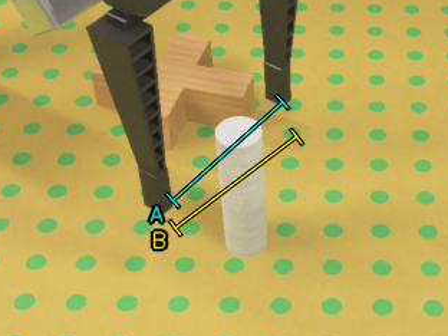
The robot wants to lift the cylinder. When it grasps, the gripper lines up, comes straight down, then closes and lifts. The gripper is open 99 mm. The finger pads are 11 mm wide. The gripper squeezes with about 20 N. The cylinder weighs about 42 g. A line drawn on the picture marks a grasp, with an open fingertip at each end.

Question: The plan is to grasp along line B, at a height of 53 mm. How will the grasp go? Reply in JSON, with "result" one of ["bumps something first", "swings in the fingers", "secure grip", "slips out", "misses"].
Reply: {"result": "secure grip"}
